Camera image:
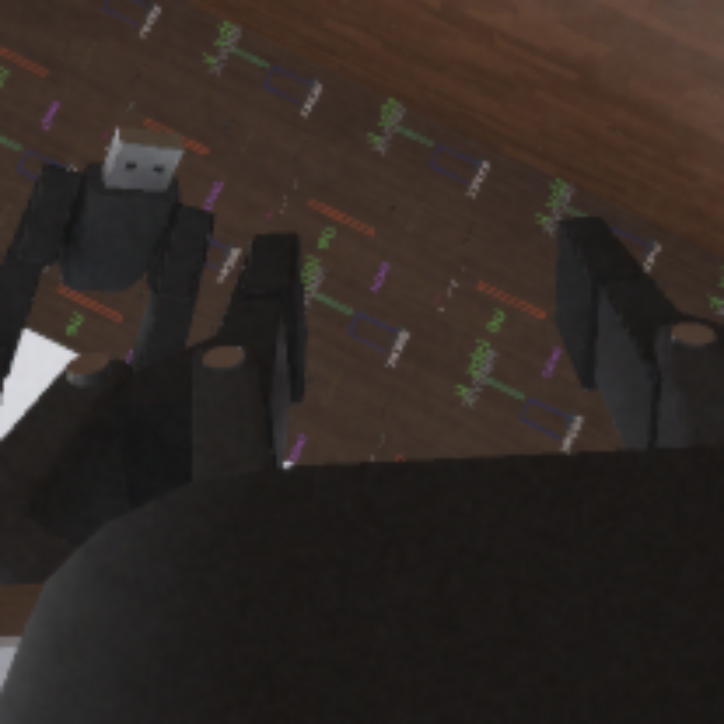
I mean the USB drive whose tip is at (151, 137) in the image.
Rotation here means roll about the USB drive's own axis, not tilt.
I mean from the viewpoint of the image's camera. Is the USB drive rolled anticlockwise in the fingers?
Yes
